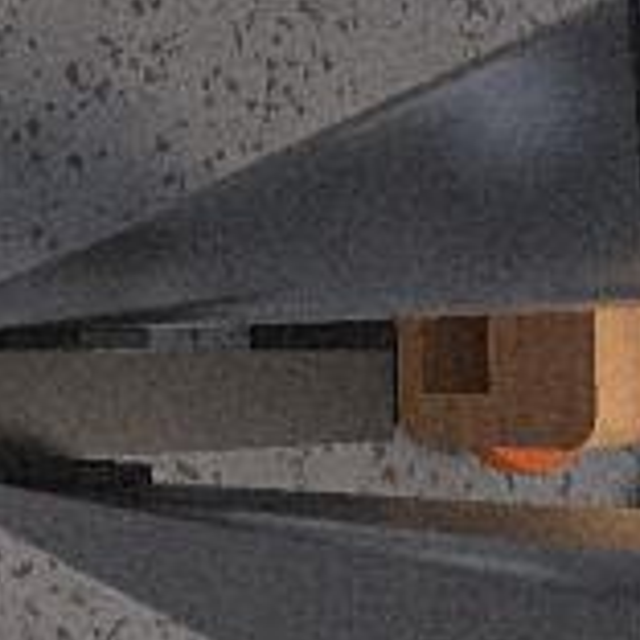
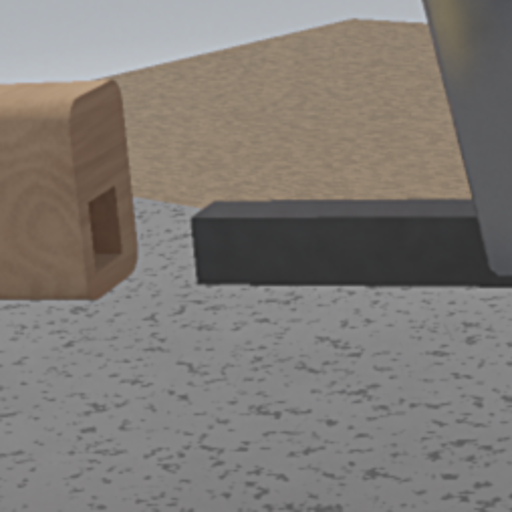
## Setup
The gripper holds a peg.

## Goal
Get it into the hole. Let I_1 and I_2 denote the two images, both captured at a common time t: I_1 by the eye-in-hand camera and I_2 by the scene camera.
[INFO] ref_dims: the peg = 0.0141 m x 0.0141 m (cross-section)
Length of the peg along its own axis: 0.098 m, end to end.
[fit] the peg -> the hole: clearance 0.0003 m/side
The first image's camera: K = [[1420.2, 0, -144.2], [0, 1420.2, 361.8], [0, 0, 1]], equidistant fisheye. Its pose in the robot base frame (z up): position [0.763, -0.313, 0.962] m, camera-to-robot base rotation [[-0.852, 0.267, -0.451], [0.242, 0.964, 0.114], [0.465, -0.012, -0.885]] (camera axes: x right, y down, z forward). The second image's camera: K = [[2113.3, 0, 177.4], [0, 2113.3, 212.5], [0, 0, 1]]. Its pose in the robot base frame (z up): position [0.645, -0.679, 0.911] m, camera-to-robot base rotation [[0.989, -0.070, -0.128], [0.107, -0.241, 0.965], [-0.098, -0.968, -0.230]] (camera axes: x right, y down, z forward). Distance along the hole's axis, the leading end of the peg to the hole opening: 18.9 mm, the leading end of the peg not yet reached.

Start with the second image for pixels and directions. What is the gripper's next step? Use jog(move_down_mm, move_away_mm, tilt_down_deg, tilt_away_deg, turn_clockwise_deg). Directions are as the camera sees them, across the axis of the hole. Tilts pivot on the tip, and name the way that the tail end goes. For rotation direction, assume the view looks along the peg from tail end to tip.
jog(-3.0, -7.9, 0, 1, 0)
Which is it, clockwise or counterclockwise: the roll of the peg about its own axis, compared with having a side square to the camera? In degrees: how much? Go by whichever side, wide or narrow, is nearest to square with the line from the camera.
15° counterclockwise
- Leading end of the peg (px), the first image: (361, 395)
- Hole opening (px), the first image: (454, 350)
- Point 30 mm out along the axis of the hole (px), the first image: (337, 354)
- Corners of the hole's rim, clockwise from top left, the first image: (420, 308), (487, 304), (489, 394), (423, 393)
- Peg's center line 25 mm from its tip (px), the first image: (252, 398)
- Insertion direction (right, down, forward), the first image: [0.88, -0.03, 0.47]
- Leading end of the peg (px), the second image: (205, 242)
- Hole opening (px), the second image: (105, 228)
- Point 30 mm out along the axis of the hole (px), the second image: (244, 227)
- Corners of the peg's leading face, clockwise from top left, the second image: (190, 217), (214, 200), (220, 266), (196, 285)
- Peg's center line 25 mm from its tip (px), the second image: (321, 242)
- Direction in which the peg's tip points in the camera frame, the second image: [-0.93, 0.00, 0.38]
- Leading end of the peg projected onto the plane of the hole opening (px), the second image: (120, 242)
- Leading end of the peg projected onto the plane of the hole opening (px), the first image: (433, 390)
